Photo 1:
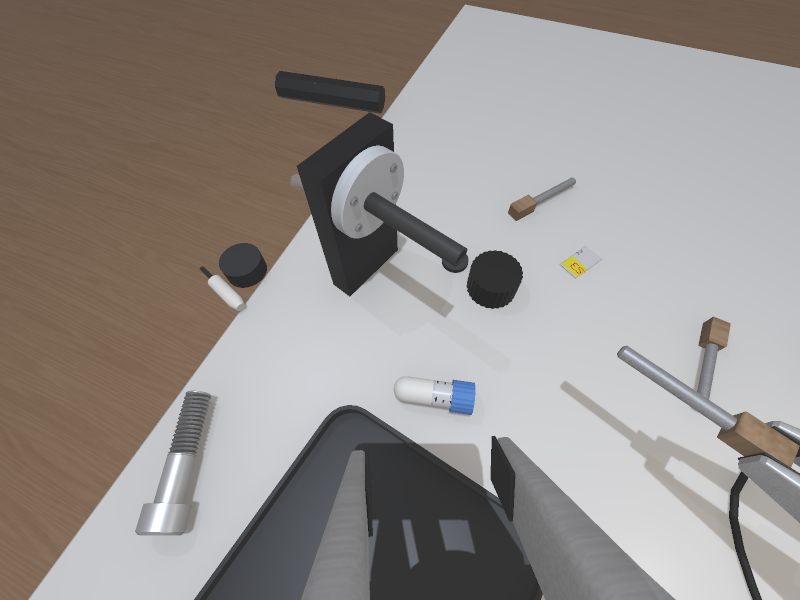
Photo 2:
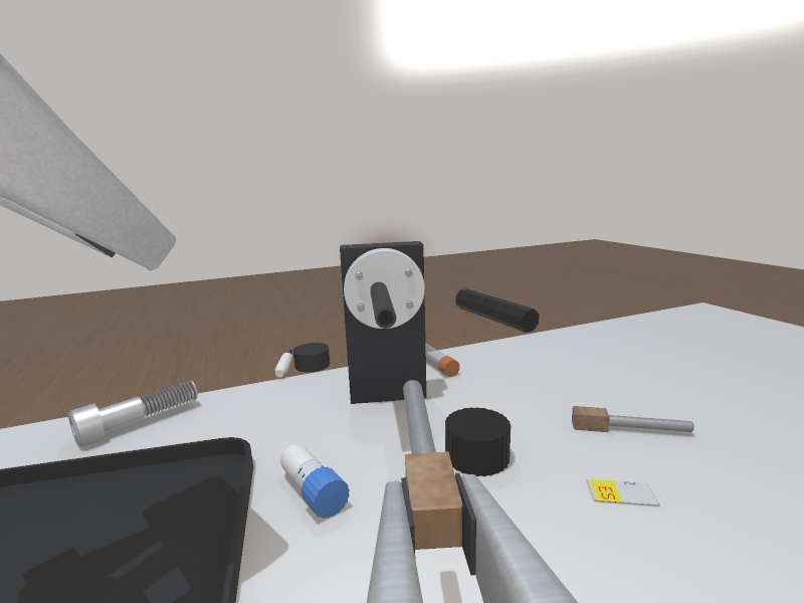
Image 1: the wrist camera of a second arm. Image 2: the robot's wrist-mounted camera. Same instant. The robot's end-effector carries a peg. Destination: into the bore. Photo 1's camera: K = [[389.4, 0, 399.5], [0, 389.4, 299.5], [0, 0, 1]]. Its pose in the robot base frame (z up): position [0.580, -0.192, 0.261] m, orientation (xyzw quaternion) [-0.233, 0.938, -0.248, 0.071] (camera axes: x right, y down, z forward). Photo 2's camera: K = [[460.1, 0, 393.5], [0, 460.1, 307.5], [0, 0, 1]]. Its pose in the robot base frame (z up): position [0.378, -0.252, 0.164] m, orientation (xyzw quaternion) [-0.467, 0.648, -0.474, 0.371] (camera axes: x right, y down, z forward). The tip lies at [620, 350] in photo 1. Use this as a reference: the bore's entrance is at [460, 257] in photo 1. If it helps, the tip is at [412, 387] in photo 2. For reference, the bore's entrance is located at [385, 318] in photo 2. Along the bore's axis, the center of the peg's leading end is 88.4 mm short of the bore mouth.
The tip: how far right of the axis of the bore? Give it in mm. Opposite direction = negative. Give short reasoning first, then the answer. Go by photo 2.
Tip at [412, 387], bore at [385, 318]
Gap along the axis ≈ 88.4 mm
Pushed straight in, it lands at [391, 317]
Its miss has a component of 5.7 px right
Scale that way ≈ 1.81 px/mm
Offset = 5.7 / 1.81 = 3.1 mm
Answer: 3.1
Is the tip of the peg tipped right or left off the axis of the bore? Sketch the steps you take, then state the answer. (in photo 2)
Tip at [412, 387]
50 mm back along its center line: [426, 470]
If it were straight, that would be at [436, 470]
The difference has a component of 9.6 px left
At about 3.79 px/mm, that's 9.6 / 3.79 = 2.5 mm
Its rear end leans asin(2.5 / 50) = 3° that way, so its tip points right
Answer: right
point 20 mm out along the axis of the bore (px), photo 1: [492, 277]
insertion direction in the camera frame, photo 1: [-0.77, -0.55, 0.33]
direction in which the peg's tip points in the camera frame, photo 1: [-0.74, -0.58, 0.35]
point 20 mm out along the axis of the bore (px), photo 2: [388, 329]
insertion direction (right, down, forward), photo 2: [-0.09, -0.27, 0.96]
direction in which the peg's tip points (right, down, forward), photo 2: [-0.04, -0.27, 0.96]
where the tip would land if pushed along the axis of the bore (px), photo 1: [464, 253]
